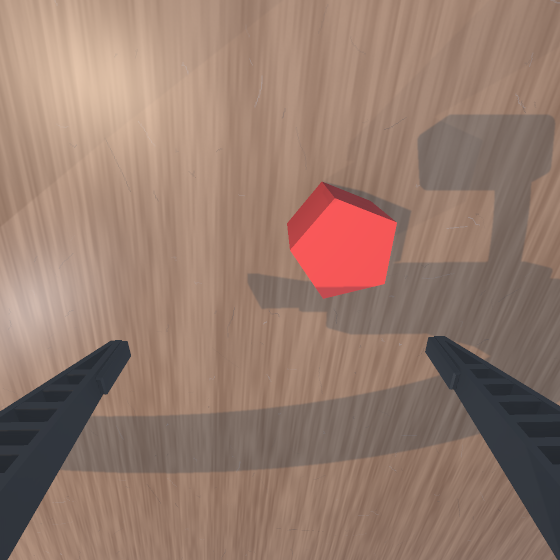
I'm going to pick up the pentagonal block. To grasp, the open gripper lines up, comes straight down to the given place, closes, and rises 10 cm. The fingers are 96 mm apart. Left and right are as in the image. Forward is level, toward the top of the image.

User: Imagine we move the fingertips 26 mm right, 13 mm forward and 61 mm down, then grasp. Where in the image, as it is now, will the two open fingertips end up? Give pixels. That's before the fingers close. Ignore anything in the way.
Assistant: [231, 246] and [433, 244]

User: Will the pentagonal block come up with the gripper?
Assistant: Yes.
